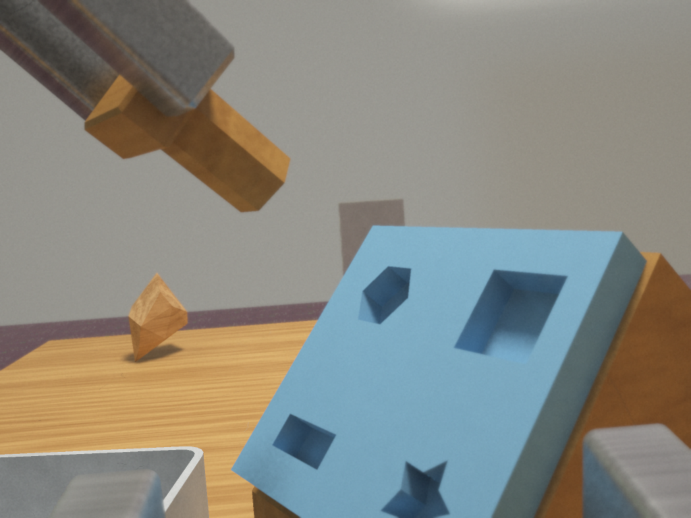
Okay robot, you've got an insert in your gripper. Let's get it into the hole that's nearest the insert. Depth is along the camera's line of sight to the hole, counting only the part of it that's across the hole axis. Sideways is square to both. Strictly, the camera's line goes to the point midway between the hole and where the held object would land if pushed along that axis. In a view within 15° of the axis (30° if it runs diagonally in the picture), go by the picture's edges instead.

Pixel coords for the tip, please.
[265, 185]
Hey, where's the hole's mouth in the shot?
[384, 294]
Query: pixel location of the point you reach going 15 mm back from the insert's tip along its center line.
[215, 144]
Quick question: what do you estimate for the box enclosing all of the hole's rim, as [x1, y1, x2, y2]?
[358, 266, 410, 323]
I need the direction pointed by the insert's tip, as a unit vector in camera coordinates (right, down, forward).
[0.67, 0.56, 0.49]
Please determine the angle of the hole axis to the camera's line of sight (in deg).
56
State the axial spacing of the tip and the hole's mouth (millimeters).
37.0
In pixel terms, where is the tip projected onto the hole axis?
[274, 203]
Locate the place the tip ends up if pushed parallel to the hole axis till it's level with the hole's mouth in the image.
[370, 274]
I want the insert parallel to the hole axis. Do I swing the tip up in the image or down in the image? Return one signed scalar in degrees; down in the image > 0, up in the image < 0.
0
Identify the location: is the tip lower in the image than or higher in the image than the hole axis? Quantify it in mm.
1.7 mm higher
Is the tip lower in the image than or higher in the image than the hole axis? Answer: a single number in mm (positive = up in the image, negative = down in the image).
1.7
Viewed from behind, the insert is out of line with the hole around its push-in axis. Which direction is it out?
Counterclockwise
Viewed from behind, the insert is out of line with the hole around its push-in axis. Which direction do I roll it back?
Clockwise
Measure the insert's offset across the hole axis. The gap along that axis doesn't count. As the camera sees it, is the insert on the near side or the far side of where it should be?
the far side
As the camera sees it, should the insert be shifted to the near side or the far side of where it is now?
the near side
